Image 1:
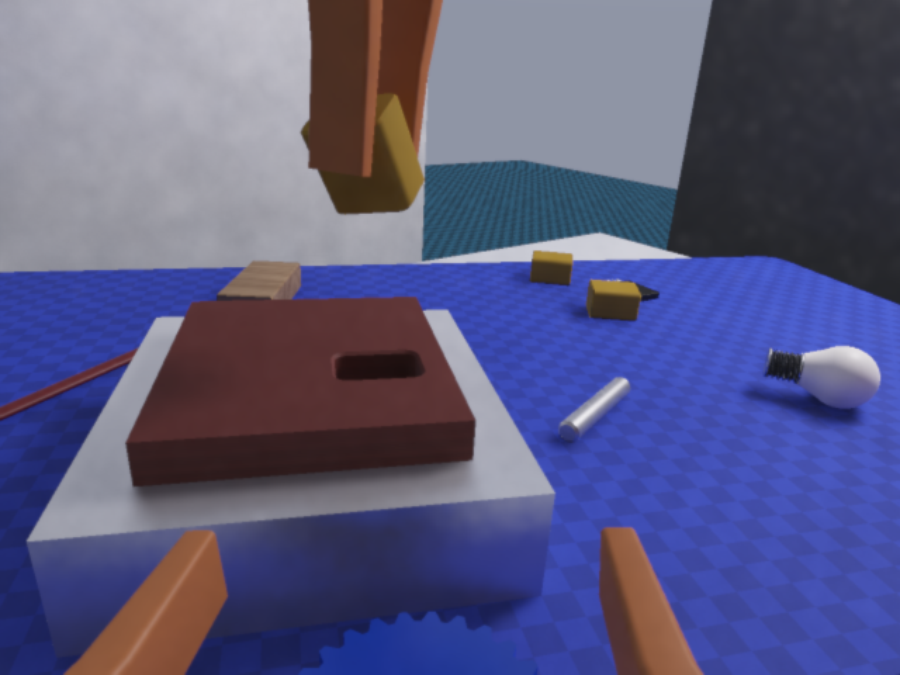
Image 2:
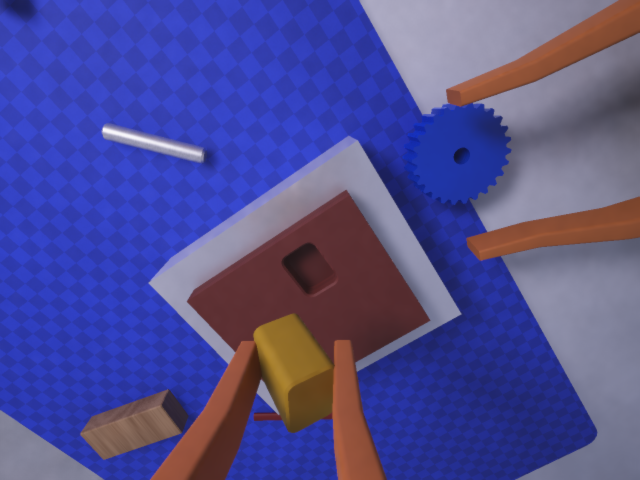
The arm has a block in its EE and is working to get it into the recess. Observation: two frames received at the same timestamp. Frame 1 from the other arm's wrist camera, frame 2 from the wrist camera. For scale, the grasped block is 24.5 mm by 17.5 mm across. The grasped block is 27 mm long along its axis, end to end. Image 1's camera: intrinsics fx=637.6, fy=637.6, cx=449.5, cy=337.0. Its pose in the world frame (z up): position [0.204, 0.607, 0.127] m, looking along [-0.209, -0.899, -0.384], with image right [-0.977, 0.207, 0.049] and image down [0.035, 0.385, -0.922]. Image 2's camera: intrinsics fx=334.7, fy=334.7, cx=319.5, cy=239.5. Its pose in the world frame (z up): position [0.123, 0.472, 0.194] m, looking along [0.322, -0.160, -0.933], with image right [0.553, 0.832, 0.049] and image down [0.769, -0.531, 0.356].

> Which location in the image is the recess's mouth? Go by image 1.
(377, 364)

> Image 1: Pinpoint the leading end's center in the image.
(381, 196)

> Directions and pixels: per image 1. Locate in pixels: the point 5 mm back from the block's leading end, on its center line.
(375, 182)

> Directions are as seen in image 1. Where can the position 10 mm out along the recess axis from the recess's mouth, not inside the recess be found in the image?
(377, 333)

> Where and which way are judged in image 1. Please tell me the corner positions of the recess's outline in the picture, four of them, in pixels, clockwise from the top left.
(333, 353), (414, 350), (424, 375), (336, 379)

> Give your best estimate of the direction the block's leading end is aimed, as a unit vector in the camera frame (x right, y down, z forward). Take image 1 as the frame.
[0.25, 0.69, 0.68]

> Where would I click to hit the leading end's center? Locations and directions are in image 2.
(278, 343)

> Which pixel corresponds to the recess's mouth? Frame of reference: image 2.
(310, 270)

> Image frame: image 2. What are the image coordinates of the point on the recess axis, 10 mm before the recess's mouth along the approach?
(310, 280)

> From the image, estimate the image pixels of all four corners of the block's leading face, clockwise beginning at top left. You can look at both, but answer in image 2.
(254, 328), (296, 312), (298, 355), (260, 372)

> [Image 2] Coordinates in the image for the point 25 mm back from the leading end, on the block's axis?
(310, 397)

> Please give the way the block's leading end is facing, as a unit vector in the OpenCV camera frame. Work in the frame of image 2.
[-0.49, -0.44, 0.75]

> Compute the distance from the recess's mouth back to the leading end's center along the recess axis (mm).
47.2 mm

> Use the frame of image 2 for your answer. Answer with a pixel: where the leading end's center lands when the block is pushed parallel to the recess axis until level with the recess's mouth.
(284, 281)

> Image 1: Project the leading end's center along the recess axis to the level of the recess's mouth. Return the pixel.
(380, 345)

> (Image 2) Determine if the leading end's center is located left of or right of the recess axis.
Left

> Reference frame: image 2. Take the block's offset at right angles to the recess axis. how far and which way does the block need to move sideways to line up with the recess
12.6 mm right

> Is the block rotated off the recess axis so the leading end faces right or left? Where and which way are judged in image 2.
Left

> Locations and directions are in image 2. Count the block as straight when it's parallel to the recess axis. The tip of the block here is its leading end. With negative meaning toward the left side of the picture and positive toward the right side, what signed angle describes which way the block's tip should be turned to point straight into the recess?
+27°

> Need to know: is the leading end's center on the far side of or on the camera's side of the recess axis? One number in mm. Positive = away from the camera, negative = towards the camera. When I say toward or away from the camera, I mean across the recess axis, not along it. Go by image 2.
6.5

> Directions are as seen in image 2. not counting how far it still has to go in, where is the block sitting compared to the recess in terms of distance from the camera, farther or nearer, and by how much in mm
farther, 6.5 mm

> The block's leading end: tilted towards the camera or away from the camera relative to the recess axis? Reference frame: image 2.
Towards

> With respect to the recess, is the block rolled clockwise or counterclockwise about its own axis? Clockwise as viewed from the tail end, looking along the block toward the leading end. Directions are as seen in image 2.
Clockwise

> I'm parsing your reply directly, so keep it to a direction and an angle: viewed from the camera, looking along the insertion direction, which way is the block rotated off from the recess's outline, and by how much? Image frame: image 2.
clockwise 31°
